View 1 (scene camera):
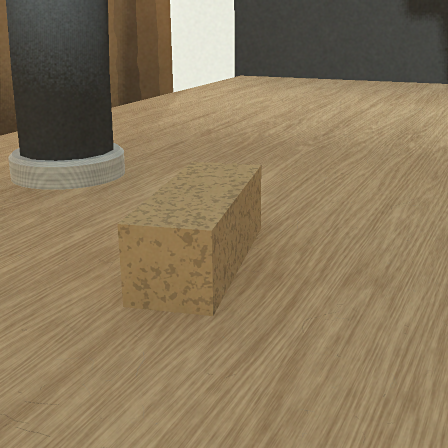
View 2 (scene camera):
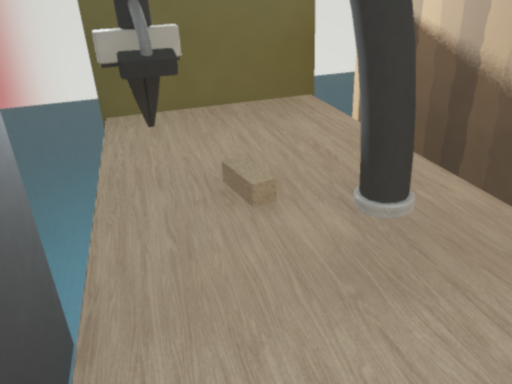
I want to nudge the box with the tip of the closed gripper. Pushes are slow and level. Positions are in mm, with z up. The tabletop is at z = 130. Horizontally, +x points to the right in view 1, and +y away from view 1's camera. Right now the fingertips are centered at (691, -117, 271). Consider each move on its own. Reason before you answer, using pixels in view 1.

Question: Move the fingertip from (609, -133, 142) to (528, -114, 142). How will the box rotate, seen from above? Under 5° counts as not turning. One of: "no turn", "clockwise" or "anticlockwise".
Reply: Center of mass: (201, 226)
Path: (332, 276) to (159, 262)
Looking along the push, its line passes 31 mm left of the center of mass.
Pushing on the left turns it clockwise.
Answer: clockwise

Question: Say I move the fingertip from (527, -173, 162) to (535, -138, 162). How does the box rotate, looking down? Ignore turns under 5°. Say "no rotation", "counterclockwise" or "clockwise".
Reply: Center of mass: (201, 226)
Path: (138, 273) to (168, 240)
The line of the push goes through the center of mass.
That leaves almost no lever to turn it.
Answer: no rotation
